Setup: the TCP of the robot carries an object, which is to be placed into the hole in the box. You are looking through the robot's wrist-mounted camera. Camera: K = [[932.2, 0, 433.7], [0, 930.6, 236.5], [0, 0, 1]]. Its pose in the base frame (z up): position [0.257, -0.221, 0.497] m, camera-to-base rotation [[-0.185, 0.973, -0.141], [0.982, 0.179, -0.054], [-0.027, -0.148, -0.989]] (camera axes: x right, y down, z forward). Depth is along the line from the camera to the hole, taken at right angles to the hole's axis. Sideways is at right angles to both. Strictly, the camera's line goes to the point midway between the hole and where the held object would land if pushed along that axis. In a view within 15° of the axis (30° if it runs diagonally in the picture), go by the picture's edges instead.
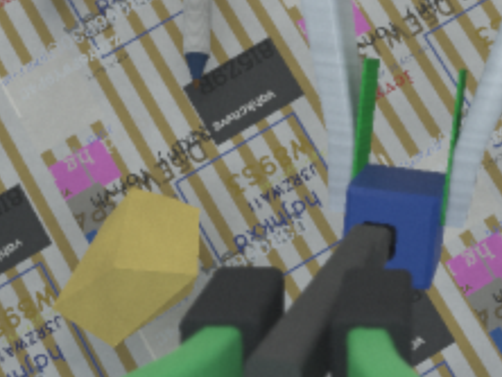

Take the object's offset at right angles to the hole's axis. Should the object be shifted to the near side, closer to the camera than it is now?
No
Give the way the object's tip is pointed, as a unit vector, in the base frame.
[-0.41, 0.00, -0.91]
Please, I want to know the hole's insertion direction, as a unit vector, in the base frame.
[-0.41, 0.00, -0.91]
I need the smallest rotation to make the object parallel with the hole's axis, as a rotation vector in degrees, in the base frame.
[0, 0, 0]
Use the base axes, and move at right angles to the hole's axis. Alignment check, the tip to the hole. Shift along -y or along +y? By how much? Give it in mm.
-y, 2.3 mm
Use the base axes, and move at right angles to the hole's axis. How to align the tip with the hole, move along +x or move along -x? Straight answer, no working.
+x
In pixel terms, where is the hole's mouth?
(377, 241)
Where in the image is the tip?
(369, 244)
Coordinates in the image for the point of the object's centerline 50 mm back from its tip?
(308, 342)
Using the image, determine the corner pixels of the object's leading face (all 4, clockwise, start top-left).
(351, 222), (391, 228), (387, 266), (348, 260)
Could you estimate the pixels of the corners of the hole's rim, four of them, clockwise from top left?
(359, 220), (398, 225), (394, 262), (356, 257)
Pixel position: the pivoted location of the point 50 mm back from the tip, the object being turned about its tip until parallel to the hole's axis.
(308, 342)
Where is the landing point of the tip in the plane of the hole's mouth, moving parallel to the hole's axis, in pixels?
(392, 207)
